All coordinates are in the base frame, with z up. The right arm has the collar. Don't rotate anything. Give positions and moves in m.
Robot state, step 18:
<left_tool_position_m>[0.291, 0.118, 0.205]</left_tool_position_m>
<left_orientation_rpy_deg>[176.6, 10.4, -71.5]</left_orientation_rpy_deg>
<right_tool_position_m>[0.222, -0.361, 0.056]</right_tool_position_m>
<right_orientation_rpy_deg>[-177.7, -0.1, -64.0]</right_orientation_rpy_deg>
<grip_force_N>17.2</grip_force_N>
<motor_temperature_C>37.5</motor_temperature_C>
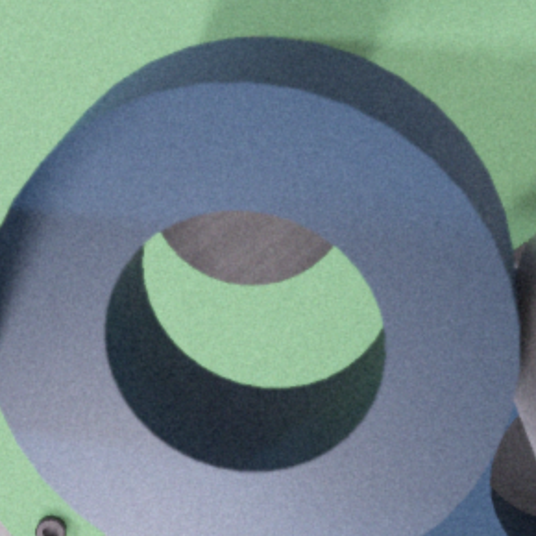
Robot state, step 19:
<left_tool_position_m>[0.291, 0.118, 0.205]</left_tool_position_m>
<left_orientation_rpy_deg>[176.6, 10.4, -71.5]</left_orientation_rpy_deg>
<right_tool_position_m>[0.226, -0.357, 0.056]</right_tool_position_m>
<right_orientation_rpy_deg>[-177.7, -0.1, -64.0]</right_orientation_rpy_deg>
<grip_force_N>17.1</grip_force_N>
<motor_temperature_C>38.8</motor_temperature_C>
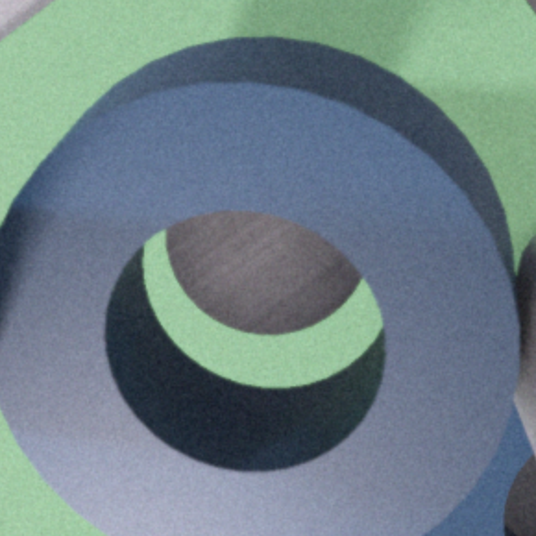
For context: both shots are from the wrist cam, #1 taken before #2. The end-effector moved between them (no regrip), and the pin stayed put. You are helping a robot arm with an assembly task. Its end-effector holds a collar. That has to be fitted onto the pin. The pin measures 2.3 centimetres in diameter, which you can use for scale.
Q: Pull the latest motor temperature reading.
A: 38.8 C

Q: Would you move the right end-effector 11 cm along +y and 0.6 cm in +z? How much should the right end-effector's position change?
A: [0.000, 0.110, 0.006]
